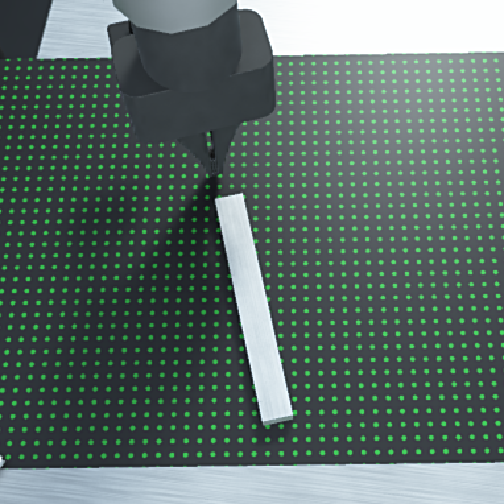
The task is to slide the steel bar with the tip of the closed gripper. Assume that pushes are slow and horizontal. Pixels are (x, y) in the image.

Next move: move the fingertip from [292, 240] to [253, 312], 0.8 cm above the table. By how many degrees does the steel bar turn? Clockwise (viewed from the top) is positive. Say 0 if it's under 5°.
0
